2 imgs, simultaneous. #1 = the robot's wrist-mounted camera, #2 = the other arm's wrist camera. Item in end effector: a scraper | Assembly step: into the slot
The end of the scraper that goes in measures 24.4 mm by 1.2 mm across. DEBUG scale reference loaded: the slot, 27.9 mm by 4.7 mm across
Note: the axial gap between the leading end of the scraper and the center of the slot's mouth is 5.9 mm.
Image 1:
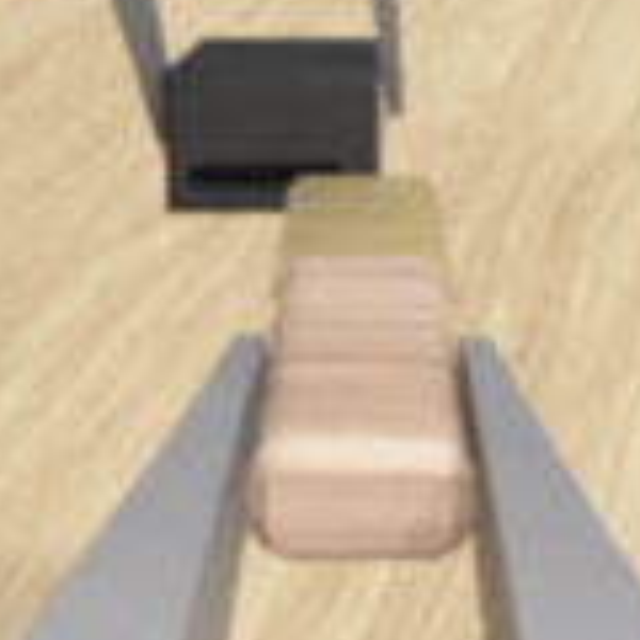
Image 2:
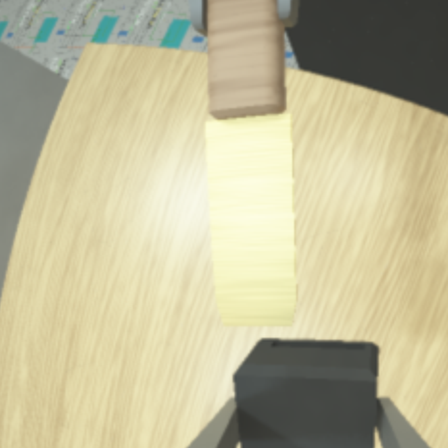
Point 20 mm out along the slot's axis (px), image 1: (253, 202)
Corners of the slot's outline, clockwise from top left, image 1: (186, 164), (341, 163), (341, 189), (186, 189)
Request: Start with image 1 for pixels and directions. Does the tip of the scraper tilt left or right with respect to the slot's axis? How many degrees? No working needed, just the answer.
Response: 0°
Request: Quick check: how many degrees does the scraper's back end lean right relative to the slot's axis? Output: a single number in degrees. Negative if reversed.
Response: 0
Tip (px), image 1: (363, 177)
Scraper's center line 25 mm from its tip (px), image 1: (362, 217)
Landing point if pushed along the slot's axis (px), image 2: (258, 344)
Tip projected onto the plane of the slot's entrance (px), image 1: (363, 170)
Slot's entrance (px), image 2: (317, 345)
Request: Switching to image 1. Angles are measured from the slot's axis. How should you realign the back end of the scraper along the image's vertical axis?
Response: Tilt it up
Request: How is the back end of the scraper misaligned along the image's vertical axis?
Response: Tilted down
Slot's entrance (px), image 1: (263, 176)
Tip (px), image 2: (257, 326)
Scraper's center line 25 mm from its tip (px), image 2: (252, 242)
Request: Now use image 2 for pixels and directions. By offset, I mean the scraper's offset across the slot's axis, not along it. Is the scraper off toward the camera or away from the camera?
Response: away from the camera
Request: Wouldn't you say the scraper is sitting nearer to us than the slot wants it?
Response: No
